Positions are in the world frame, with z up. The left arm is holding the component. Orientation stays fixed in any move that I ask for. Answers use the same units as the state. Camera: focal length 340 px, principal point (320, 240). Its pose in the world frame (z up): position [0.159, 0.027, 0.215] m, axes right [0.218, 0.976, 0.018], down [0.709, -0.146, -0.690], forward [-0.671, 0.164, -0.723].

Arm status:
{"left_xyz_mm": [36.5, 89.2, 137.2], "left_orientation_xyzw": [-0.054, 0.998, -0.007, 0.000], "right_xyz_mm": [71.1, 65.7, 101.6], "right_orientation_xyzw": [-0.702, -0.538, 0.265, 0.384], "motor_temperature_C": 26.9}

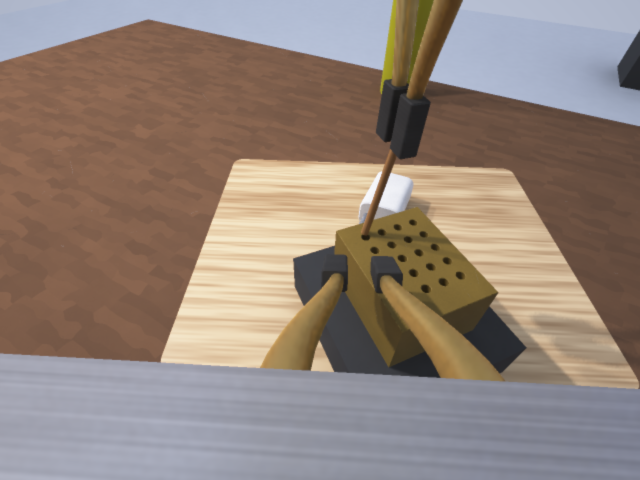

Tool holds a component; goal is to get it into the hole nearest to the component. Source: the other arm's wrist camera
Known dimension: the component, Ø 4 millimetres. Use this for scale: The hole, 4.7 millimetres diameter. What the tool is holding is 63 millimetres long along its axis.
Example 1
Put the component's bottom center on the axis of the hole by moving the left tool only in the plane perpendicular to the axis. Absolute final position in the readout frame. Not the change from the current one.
[39.1, 89.1, 137.2]
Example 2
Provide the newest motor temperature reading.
26.9 C
